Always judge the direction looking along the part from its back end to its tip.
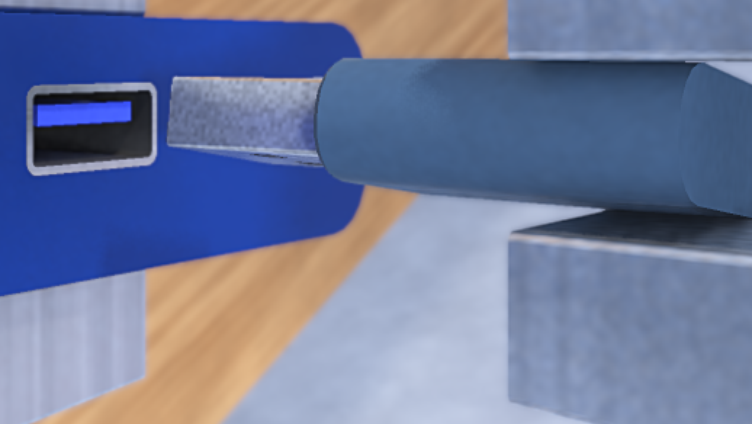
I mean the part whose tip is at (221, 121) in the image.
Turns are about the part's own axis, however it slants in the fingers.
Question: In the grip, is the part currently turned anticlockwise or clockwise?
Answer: Clockwise
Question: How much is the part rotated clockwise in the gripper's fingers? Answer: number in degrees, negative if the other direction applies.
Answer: +9
